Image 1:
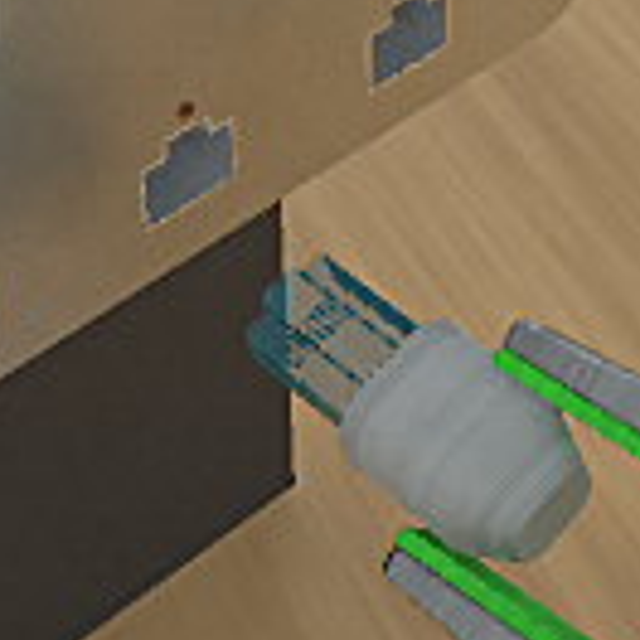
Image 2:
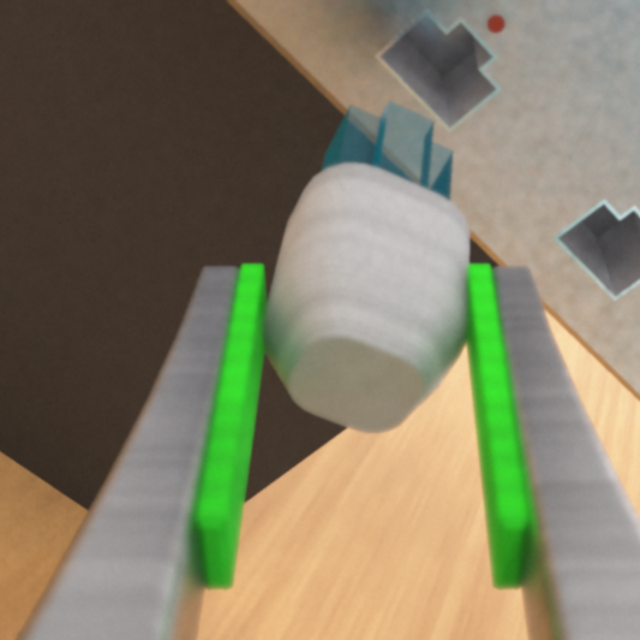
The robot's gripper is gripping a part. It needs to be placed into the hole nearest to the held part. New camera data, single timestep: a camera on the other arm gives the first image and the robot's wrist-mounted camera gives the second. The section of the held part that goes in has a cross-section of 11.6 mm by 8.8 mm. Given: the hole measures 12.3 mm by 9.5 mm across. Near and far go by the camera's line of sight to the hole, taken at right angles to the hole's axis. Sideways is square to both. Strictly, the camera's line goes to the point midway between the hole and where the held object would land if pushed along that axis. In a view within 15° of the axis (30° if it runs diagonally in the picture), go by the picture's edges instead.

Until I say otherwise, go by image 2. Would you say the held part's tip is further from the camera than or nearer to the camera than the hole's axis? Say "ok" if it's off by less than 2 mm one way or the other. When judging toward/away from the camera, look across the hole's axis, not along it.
ok

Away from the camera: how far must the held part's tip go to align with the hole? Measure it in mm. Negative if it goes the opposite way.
-0.5

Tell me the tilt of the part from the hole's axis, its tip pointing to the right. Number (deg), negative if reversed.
5

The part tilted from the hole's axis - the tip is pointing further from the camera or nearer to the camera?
nearer

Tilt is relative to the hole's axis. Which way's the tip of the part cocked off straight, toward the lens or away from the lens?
Toward

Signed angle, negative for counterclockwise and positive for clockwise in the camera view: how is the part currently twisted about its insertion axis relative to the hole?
-22°

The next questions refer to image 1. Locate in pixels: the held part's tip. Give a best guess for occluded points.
[288, 306]

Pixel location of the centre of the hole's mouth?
[189, 174]

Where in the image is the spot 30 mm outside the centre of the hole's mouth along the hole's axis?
[394, 307]

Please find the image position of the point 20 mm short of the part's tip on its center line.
[432, 419]

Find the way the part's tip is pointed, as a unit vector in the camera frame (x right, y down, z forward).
[-0.70, -0.50, 0.52]

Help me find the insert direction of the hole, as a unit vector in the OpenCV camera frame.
[-0.69, -0.40, 0.60]

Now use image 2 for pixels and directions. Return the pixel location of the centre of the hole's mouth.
[438, 72]

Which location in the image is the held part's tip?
[388, 151]

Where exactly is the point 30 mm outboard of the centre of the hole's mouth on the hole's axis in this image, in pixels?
[452, 197]

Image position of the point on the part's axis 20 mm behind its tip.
[372, 268]

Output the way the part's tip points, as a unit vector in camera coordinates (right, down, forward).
[0.08, -0.64, 0.76]

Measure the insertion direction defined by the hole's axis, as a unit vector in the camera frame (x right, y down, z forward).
[0.00, -0.57, 0.82]

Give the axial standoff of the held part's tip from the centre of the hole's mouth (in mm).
18.3

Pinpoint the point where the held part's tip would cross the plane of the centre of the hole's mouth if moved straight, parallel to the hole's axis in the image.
[387, 80]

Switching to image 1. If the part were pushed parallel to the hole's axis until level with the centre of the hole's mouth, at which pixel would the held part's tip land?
[168, 226]

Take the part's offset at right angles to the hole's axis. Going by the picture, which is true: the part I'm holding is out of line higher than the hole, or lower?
lower

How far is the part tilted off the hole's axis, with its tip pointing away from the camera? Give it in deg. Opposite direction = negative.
-6

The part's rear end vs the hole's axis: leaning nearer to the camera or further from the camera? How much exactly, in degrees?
6 degrees further
